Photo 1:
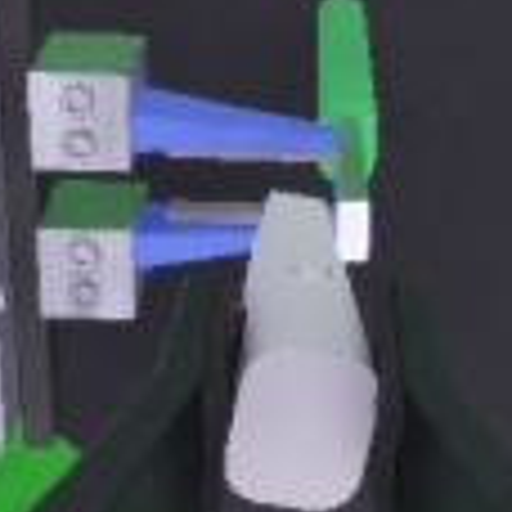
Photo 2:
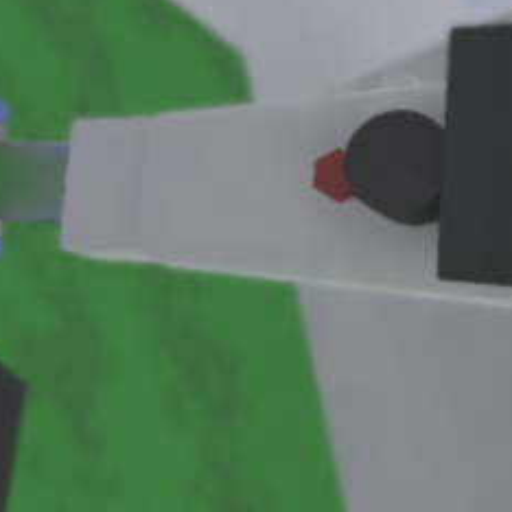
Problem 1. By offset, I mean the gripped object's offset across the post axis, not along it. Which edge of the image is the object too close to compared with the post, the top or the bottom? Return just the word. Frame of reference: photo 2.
bottom
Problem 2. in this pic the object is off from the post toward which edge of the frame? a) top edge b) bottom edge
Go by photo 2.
b
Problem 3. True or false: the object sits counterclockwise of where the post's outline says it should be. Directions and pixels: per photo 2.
False.
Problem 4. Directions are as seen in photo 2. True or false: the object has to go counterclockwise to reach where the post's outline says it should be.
True.
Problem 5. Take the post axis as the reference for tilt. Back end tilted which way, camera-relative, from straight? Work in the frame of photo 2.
Away from the camera.
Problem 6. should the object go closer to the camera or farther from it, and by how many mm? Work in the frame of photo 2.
farther from the camera, 10.5 mm
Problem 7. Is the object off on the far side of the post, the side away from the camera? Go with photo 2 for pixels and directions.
No
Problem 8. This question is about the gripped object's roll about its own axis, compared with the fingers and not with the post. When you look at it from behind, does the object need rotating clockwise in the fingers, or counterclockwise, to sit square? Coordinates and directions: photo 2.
counterclockwise
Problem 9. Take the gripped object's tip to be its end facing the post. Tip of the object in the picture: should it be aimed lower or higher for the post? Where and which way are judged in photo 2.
higher
